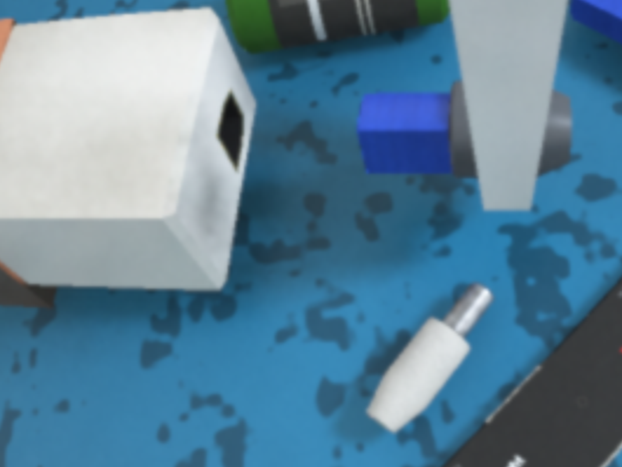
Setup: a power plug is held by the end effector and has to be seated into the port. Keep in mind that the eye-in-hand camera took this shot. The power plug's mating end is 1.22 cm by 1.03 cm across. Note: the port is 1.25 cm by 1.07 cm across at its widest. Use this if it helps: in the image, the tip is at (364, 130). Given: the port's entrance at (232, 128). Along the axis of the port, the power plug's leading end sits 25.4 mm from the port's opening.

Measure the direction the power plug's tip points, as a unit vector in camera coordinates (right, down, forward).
[-1.00, -0.01, 0.05]
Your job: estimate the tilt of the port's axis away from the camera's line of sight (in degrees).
71 degrees
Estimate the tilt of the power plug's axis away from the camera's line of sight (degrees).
80 degrees
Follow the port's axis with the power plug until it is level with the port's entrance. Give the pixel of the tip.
(231, 132)
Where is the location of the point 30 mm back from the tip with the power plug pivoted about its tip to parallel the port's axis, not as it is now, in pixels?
(531, 130)
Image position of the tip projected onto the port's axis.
(364, 126)
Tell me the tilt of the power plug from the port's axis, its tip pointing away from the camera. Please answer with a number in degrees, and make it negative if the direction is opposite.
0
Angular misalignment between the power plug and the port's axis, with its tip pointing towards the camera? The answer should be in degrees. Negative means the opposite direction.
0
